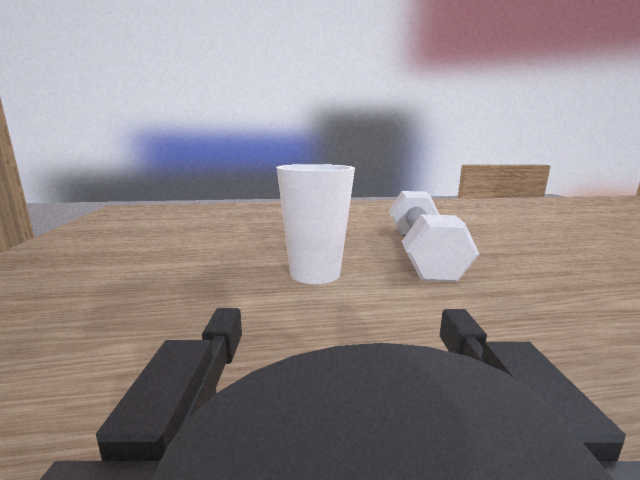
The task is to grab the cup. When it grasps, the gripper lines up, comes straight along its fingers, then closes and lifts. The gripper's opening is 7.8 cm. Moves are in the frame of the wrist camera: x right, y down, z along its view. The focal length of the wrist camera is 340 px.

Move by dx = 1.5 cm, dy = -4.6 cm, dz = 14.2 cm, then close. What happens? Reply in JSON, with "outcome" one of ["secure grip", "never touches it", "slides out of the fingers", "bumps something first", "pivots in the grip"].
{"outcome": "bumps something first"}

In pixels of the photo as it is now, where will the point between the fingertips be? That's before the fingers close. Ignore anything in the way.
(348, 223)

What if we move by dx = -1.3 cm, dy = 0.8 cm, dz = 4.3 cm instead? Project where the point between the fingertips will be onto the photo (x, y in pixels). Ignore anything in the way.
(310, 318)

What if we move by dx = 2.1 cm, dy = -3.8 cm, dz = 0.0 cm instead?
(394, 226)

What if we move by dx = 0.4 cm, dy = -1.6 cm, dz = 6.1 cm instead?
(341, 269)

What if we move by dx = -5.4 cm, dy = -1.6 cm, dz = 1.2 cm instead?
(213, 277)
